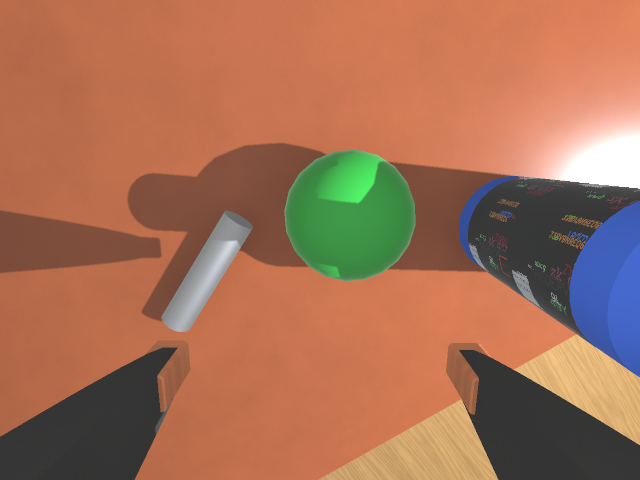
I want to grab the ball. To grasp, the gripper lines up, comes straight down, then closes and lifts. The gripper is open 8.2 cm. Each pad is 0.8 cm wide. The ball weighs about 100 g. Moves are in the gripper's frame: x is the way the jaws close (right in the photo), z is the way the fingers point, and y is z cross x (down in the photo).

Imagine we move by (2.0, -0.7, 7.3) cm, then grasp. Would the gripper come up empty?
Yes
